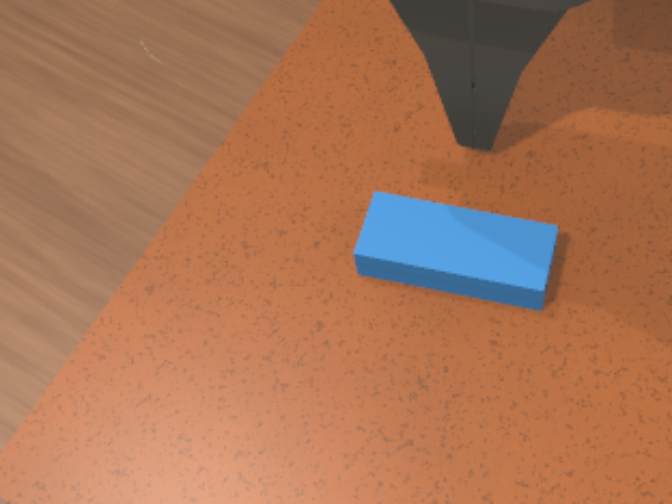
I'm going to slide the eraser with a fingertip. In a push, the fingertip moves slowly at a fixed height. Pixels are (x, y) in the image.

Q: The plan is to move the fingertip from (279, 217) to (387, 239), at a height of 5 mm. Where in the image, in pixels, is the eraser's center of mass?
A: (457, 250)

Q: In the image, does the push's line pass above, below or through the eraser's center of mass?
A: Through it

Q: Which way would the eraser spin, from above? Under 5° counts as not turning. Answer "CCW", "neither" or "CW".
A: neither
